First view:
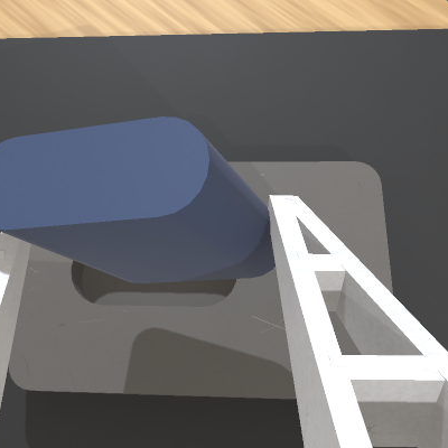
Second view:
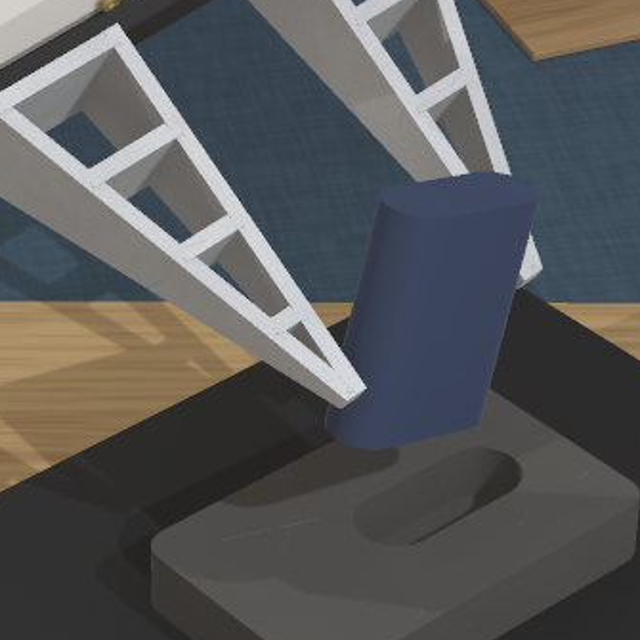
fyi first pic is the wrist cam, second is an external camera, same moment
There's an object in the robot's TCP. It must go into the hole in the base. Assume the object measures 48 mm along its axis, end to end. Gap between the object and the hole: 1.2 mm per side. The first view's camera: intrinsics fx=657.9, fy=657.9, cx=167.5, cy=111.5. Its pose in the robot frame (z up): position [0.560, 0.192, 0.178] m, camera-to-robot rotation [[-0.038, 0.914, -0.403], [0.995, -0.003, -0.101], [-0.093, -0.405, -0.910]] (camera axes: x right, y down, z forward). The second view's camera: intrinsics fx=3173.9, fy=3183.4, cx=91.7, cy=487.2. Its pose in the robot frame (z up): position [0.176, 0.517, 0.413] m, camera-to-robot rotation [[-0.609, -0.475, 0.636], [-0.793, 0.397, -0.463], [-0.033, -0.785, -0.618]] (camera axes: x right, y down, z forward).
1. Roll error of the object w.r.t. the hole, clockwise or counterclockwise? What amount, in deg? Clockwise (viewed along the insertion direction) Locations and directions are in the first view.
Counterclockwise, 1 deg
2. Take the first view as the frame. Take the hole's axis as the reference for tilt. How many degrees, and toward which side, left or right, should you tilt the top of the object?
16 degrees, right
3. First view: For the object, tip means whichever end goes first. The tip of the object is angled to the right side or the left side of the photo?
It is angled to the right side.
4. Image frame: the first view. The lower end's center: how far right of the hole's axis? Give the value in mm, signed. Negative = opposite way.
+11
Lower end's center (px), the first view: (193, 245)
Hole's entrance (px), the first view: (153, 269)
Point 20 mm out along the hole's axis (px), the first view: (142, 251)
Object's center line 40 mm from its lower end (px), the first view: (106, 189)
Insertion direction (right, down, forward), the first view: [0.09, 0.40, 0.91]
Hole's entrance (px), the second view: (438, 495)
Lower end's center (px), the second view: (403, 421)
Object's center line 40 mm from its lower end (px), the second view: (451, 231)
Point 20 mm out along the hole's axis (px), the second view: (442, 414)
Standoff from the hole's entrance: 24 mm
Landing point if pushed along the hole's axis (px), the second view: (399, 519)
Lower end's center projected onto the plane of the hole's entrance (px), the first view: (199, 267)
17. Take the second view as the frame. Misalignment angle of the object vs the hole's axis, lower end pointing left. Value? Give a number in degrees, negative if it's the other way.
+11
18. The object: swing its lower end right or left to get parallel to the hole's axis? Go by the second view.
Right
